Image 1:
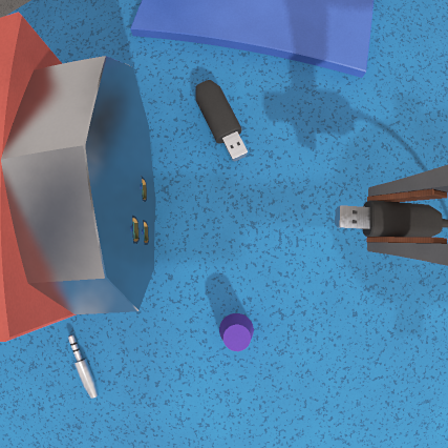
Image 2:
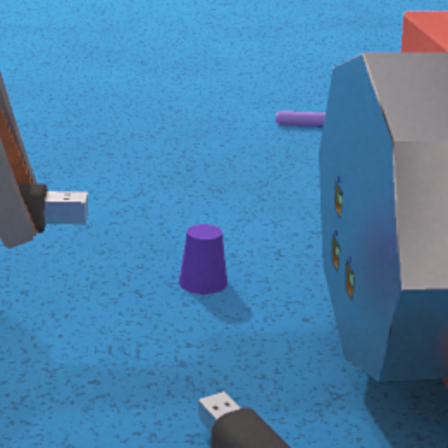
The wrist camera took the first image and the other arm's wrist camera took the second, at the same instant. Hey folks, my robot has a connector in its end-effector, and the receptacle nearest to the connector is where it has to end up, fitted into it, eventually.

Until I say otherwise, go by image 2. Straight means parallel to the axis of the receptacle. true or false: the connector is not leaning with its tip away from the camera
true
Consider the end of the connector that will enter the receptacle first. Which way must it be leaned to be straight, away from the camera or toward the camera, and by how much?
Away from the camera, 5°
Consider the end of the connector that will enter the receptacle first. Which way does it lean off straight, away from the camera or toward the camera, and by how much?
Toward the camera, 5°
